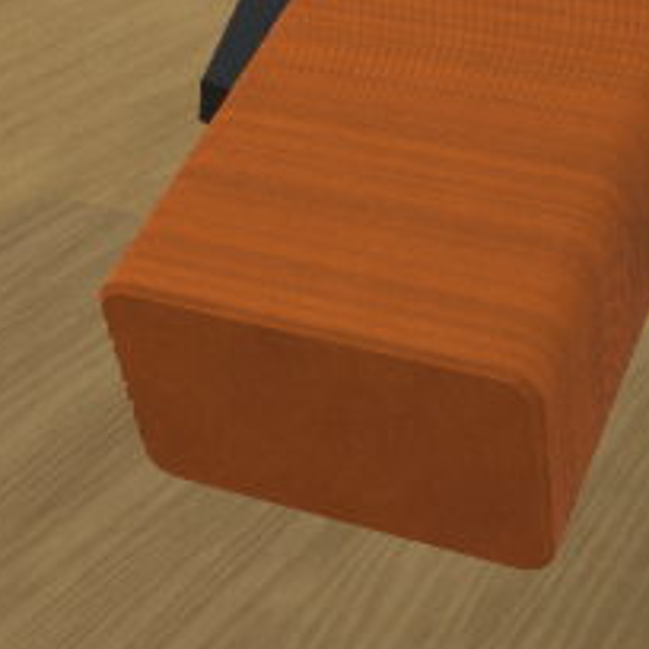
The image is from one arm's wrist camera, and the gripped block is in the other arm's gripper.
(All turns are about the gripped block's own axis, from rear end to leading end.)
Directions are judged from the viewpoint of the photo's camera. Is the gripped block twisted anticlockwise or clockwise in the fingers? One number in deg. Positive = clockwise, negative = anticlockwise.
-15.2
